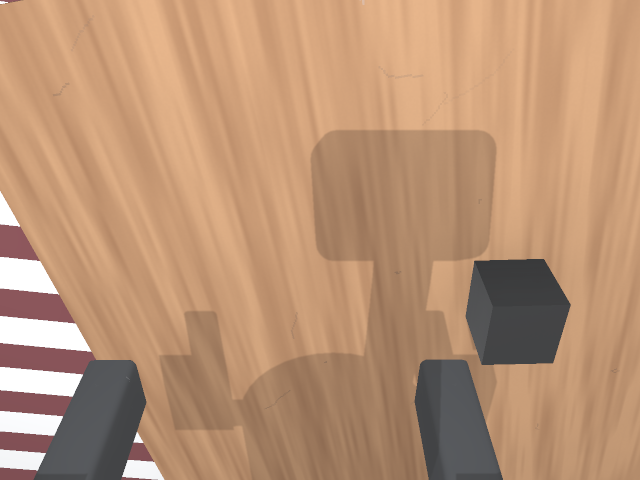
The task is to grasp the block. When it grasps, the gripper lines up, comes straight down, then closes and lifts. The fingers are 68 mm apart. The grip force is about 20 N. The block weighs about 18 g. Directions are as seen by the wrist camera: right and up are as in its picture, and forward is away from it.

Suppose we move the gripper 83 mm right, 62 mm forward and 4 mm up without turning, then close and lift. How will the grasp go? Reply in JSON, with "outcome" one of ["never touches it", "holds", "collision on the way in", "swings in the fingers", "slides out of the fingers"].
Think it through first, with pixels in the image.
Open fingertips: (426, 325) and (613, 325)
Their height above the table: 22 mm
Way in: clear.
The fingers overlap it by 5 mm from their tips.
Width at the pads: 26 mm
Once gripped, the pads press on it head-on.
Weight: about 18 g
Center of mass: (513, 311), 1 mm horizontally from the middle of where it's gripped
The pads can hold that.
Answer: {"outcome": "holds"}

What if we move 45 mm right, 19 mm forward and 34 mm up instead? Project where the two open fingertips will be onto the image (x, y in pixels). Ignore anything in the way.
(321, 241) and (560, 241)

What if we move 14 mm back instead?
(121, 397) and (428, 397)

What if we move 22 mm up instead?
(142, 292) and (416, 292)

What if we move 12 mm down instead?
(142, 427) and (416, 427)

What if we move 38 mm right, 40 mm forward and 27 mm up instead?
(302, 264) and (512, 264)

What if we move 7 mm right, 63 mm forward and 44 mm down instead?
(218, 455) and (404, 454)

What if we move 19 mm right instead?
(220, 380) and (494, 380)
